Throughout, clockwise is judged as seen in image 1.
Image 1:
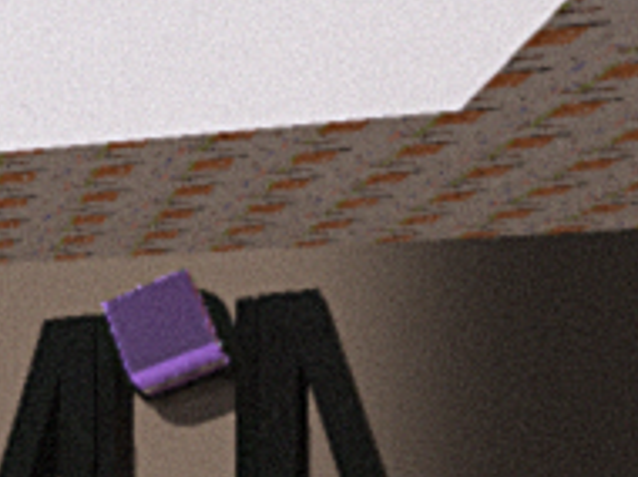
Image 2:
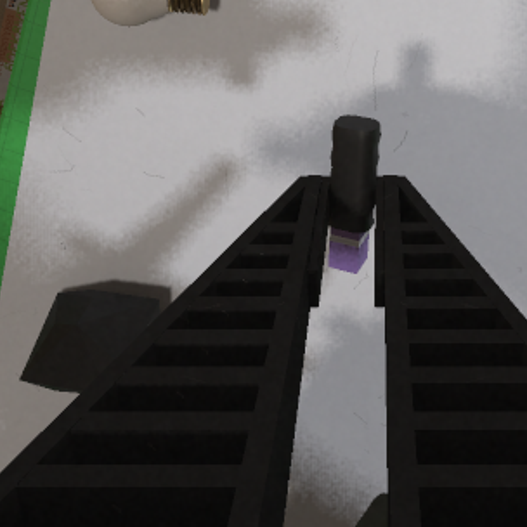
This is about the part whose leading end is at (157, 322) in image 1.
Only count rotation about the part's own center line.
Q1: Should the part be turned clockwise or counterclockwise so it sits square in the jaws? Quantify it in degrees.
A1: clockwise, 19°
